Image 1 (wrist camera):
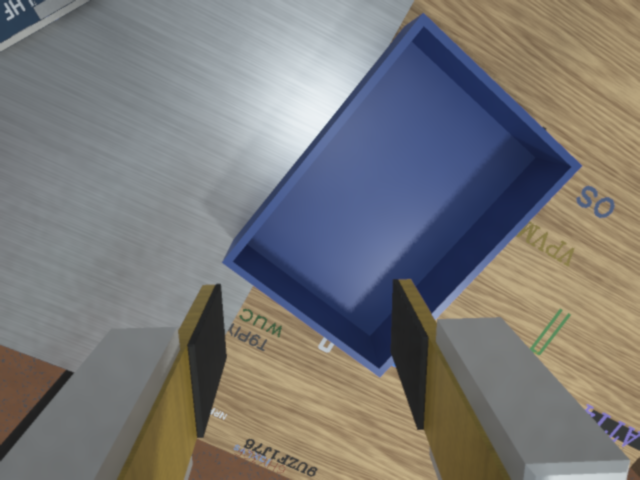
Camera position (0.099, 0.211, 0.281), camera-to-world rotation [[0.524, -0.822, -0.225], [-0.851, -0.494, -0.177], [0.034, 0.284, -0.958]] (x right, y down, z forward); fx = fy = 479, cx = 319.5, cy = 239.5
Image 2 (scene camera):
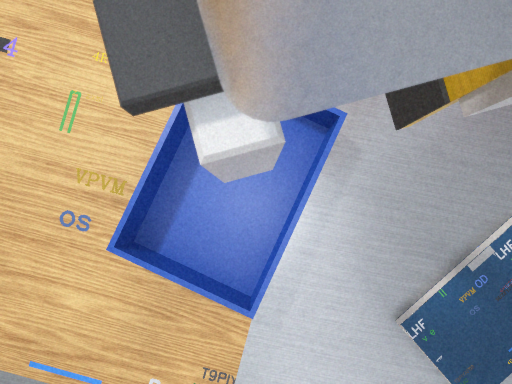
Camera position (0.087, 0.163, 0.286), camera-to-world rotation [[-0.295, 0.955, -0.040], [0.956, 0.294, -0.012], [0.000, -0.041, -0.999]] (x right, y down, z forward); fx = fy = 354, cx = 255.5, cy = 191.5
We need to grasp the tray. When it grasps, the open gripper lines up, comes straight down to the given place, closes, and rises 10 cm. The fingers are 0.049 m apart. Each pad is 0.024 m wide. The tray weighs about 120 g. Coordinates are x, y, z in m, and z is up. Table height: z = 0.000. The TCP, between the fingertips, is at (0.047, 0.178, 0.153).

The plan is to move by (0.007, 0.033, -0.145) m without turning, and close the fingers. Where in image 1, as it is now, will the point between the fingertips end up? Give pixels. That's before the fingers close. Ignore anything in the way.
(262, 170)

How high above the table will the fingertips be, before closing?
0.008 m

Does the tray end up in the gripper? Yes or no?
No
